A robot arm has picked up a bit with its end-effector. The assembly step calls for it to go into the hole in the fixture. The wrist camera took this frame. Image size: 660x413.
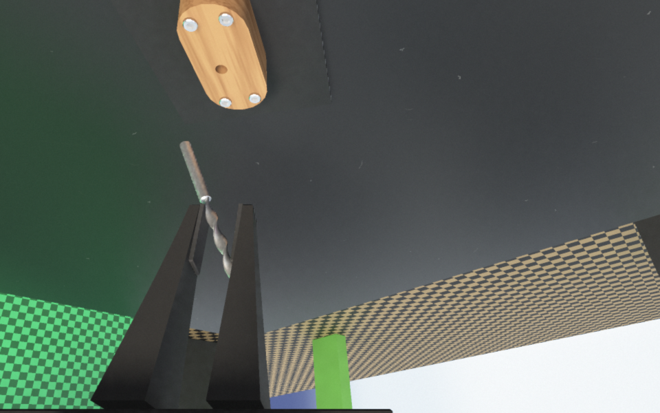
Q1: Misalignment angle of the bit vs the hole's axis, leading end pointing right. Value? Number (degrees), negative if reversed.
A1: -18
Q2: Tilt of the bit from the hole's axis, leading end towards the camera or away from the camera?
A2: away
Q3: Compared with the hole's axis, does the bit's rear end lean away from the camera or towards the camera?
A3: towards
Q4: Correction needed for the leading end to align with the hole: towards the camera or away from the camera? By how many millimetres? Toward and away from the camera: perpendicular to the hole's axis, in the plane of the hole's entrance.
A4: towards, 15.0 mm
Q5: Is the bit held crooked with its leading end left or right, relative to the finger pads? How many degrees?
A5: left, 25°
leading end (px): (184, 144)
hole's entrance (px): (221, 69)
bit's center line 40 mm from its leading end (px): (221, 243)
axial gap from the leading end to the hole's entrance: 20.4 mm
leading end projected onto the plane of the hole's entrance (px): (189, 97)
